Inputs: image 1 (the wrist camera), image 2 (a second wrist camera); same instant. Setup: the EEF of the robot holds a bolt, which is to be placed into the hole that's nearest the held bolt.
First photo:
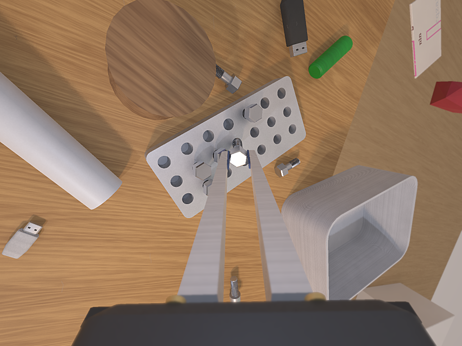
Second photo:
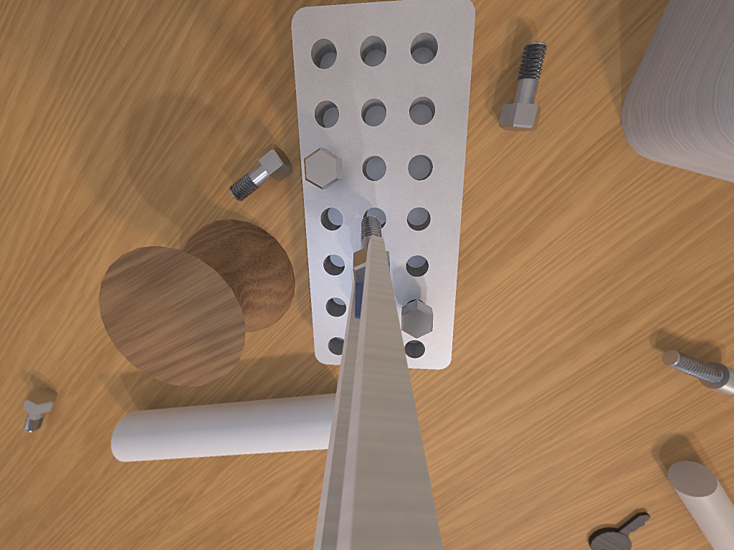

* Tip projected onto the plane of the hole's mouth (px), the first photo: (235, 142)

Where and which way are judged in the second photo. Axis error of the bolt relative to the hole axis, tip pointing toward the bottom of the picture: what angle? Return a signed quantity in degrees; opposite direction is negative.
-31.7

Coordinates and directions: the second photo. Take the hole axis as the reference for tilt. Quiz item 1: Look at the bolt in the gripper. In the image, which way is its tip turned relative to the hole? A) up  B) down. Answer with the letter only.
A
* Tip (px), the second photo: (371, 222)
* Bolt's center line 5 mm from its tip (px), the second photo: (371, 231)
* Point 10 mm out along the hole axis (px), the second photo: (372, 222)
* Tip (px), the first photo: (237, 143)
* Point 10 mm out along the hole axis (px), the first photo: (242, 144)
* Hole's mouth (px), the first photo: (237, 143)
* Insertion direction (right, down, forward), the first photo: [-0.45, -0.23, 0.86]
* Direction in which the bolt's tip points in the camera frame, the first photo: [0.01, -0.54, 0.84]
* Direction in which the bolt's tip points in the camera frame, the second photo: [0.00, -0.76, 0.65]
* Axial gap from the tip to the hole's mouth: 3.6 mm
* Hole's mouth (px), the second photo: (374, 219)
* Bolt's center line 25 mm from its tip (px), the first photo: (238, 157)

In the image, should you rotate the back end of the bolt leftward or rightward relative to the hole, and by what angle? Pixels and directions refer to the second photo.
Leftward, 5.1°

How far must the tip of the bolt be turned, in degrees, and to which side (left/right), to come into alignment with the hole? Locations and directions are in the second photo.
5.1 degrees, right
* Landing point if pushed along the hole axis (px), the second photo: (371, 221)

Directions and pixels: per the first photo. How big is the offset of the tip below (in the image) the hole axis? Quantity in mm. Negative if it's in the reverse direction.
-0.2
